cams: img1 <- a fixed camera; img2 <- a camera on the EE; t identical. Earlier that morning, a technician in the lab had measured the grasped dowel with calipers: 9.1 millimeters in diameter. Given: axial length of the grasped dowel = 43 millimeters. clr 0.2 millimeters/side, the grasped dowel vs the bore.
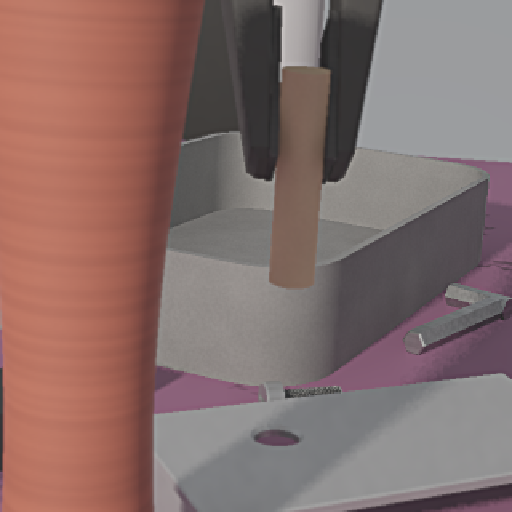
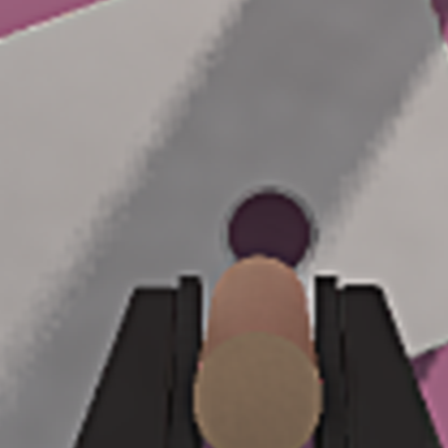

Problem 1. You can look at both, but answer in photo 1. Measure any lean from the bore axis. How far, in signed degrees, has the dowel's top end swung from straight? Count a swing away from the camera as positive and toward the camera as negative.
-2°

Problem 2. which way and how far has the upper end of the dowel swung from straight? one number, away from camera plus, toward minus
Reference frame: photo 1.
-2°

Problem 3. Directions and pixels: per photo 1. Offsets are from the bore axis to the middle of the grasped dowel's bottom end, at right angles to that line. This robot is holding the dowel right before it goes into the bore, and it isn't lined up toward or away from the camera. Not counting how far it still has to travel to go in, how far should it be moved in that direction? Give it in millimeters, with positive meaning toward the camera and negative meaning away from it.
+2 mm

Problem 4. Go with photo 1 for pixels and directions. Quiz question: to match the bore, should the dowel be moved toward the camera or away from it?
Toward it

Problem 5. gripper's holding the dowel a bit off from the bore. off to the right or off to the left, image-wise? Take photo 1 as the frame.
to the right
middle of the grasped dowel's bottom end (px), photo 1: (291, 281)
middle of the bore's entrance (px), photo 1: (277, 435)
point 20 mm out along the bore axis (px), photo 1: (282, 344)
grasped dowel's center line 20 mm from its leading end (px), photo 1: (298, 184)
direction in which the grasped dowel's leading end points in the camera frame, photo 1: [-0.09, 0.94, 0.32]
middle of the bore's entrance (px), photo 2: (269, 235)
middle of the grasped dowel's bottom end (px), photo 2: (259, 306)
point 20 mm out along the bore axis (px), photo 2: (270, 265)
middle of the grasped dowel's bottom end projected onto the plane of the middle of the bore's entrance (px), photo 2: (259, 251)
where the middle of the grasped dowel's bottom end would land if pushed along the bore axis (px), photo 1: (281, 432)
